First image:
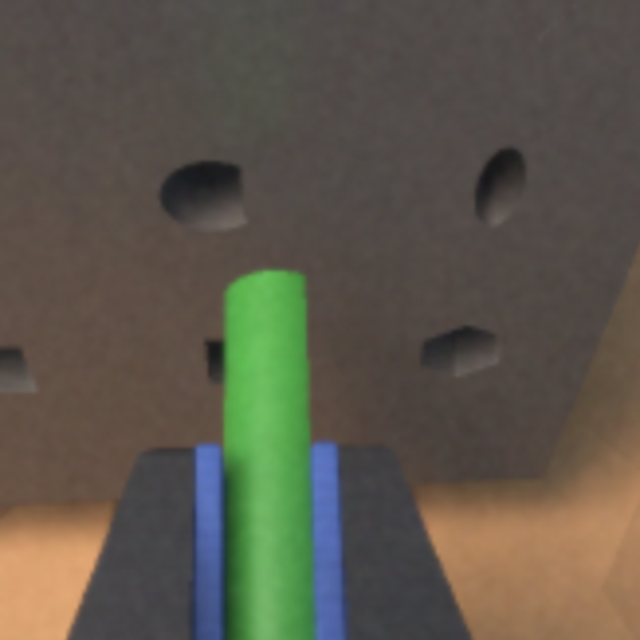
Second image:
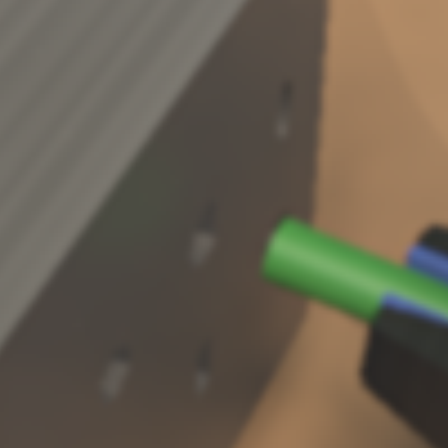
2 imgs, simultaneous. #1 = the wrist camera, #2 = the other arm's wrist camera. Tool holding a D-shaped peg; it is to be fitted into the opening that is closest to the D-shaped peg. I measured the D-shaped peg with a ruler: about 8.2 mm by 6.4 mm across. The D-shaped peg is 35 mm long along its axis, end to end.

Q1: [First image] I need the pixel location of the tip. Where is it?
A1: (275, 298)
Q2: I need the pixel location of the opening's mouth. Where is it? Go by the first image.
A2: (212, 197)
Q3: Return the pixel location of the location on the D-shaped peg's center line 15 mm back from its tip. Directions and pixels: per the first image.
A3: (278, 465)
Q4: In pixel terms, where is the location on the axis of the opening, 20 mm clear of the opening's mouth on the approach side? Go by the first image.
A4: (217, 408)
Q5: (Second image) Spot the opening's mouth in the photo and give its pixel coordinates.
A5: (206, 232)
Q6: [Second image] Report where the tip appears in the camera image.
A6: (277, 248)
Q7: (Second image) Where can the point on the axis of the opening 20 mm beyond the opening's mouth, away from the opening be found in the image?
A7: (360, 285)
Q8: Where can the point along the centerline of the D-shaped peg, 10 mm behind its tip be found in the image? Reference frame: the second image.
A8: (351, 280)
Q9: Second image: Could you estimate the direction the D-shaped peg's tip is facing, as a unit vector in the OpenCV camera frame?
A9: [-0.91, -0.34, 0.25]
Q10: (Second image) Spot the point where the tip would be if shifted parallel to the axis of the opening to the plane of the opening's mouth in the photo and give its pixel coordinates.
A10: (222, 229)
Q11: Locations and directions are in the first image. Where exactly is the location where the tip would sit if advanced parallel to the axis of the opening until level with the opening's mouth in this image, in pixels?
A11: (271, 227)
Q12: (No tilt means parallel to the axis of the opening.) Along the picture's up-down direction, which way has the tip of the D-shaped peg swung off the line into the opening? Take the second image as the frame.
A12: Upward
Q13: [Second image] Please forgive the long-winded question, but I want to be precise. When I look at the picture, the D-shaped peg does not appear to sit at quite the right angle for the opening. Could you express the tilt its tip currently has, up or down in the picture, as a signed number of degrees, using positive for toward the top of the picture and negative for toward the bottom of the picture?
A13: +4°
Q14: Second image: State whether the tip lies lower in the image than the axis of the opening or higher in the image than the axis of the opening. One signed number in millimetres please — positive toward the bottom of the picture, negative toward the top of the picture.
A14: -1
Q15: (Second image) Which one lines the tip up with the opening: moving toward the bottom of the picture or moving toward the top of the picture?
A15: Down
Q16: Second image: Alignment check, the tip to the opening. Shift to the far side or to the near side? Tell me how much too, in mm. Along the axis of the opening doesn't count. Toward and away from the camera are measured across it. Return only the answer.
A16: Near side, 6 mm
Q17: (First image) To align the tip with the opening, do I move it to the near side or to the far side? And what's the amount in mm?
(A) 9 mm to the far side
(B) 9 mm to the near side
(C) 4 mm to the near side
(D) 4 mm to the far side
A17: C
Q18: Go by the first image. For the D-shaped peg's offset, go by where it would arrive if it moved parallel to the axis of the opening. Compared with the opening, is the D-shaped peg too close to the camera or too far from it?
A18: Too far
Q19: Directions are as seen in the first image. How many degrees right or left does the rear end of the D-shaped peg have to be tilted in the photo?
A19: 2° right.
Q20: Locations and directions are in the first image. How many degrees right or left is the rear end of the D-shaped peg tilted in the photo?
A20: 2° left.
